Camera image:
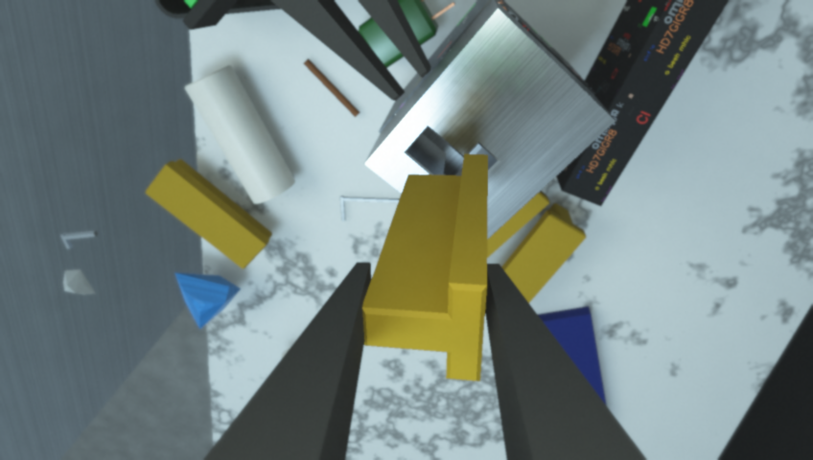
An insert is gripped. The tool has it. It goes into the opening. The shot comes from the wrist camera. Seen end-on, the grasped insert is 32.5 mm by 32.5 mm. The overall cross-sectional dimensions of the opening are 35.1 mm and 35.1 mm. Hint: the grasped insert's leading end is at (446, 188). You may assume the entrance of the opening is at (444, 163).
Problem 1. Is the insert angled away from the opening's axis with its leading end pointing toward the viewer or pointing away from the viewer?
toward
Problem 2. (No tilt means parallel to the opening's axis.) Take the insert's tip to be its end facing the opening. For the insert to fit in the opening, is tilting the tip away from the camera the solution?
Yes
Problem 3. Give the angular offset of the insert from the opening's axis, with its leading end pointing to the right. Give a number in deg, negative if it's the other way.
+1.3
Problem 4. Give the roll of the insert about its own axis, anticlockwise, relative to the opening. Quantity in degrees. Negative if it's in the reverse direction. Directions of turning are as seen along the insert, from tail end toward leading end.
+40.4
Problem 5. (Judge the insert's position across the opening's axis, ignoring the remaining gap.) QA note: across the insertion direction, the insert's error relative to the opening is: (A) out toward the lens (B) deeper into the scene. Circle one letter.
A
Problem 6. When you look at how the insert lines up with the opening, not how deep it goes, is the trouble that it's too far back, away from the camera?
No
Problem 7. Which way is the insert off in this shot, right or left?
It's off to the right.
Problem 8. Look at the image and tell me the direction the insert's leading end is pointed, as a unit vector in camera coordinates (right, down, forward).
[0.14, -0.48, 0.87]
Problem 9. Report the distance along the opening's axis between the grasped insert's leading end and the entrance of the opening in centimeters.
3.21 cm
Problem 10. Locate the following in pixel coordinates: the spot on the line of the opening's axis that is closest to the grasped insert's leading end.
(441, 190)
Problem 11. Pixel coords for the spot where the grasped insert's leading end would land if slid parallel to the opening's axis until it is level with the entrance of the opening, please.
(449, 162)
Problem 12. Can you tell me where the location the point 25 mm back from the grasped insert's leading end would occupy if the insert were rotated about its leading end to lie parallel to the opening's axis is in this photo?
(443, 214)
